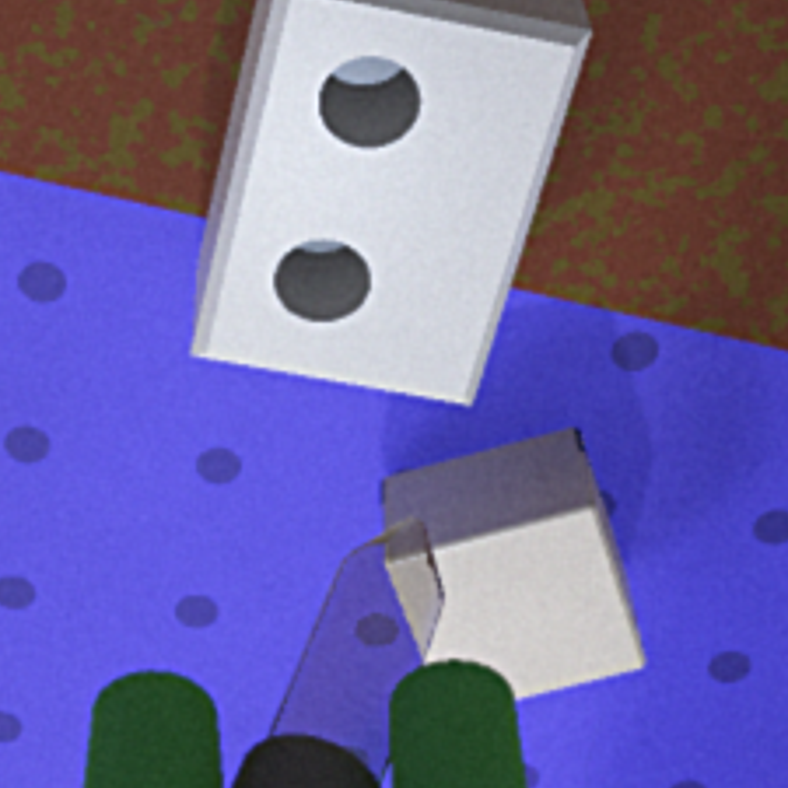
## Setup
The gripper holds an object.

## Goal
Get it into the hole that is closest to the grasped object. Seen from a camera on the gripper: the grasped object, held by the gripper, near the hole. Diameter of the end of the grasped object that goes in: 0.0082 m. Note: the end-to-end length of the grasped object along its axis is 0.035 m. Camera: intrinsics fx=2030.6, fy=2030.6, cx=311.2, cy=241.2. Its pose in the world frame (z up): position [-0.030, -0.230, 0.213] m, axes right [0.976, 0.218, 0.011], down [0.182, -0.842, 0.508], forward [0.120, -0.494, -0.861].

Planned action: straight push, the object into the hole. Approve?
Not yet. Swing the object's tail end 17° to the right, pivoting on its tip. Shift the object 1 mm nearer to the camera. Then push it straight in.
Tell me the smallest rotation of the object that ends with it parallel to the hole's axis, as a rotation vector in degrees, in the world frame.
[-4, 16, 0]
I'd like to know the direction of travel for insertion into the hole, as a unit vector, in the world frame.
[0.00, 0.00, -1.00]
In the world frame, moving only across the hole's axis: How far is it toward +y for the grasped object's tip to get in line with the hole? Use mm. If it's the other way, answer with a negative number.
1
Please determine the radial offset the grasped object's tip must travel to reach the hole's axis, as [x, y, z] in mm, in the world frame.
[-1.0, 0.7, 0.0]
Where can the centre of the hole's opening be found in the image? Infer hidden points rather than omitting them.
(369, 103)
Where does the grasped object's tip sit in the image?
(413, 527)
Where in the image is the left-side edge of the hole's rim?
(318, 107)
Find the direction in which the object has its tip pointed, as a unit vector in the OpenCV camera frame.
[0.28, -0.49, 0.83]
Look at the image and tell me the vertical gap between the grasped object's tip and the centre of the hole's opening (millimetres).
70
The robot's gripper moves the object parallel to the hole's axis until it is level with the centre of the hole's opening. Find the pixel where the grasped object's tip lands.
(377, 110)
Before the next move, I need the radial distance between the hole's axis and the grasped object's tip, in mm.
1
